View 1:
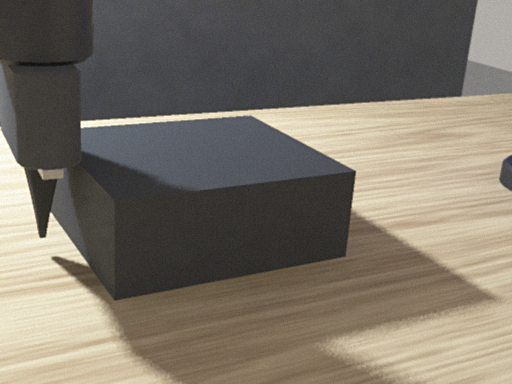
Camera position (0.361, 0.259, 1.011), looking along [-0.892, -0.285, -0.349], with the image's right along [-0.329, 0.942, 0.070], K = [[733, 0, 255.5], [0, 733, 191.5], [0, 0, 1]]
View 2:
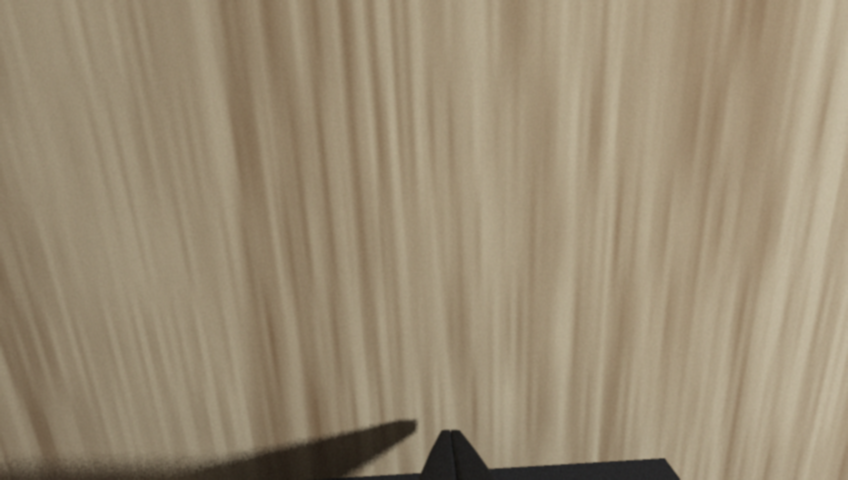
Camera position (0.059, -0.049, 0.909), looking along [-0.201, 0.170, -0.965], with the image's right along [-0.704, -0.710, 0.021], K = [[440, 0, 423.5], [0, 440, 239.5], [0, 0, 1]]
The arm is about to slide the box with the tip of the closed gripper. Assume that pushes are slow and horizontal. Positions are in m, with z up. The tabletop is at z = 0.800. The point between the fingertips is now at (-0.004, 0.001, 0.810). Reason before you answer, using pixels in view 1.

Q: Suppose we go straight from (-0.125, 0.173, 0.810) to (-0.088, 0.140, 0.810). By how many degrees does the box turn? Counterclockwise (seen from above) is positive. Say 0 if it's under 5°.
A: Center of mass: (194, 192)
Path: (345, 223) to (286, 233)
Looking along the push, its line passes 0.042 m left of the center of mass.
Pushing on the left turns it clockwise.
Answer: -9
